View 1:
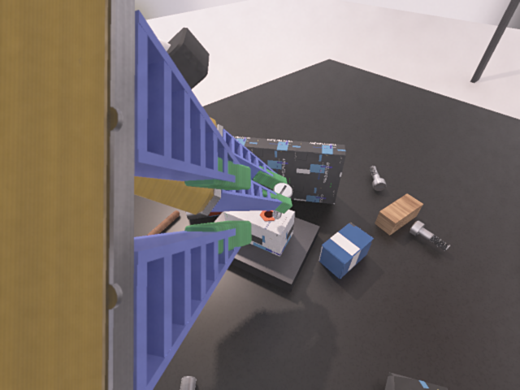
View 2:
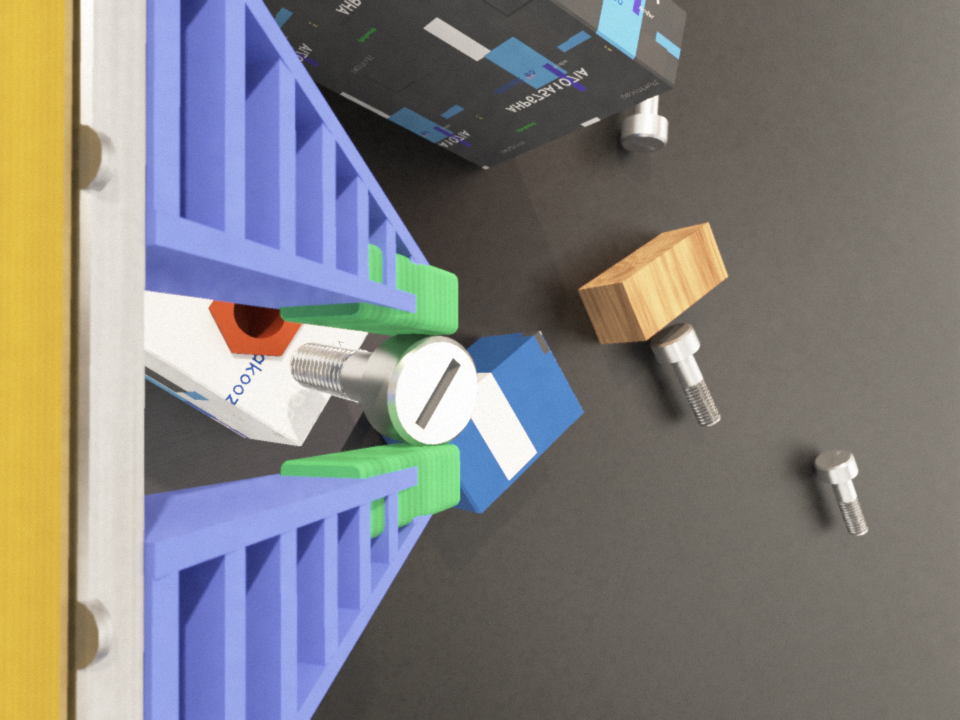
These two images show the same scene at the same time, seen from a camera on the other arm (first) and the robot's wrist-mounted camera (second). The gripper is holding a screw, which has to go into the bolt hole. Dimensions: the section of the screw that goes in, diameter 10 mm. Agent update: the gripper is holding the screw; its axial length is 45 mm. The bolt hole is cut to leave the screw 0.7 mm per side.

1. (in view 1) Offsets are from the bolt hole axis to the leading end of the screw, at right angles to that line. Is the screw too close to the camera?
Yes.

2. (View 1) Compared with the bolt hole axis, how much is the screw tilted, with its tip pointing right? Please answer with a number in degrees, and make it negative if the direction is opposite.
-7

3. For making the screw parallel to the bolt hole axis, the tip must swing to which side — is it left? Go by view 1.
no

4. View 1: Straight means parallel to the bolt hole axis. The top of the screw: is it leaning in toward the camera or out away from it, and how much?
In toward the camera, 7 degrees

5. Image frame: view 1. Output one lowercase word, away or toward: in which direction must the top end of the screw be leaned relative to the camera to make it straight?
away
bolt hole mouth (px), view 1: (268, 214)
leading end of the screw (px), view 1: (276, 215)
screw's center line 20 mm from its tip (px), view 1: (279, 204)
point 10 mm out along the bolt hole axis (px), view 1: (268, 208)
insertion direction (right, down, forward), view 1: [0.03, 0.71, 0.70]
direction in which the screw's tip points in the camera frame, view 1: [-0.09, 0.62, 0.78]
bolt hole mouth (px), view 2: (260, 312)
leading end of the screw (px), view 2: (309, 365)
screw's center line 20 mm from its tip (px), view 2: (359, 376)
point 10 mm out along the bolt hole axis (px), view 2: (275, 307)
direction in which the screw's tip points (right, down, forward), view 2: [-0.65, -0.10, 0.75]
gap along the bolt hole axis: 9.6 mm
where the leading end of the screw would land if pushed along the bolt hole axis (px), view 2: (293, 366)
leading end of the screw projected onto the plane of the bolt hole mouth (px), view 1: (276, 221)

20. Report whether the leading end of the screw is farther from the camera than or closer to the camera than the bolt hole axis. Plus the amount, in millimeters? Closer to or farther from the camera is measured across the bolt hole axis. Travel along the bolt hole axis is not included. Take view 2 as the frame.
5.0 mm farther
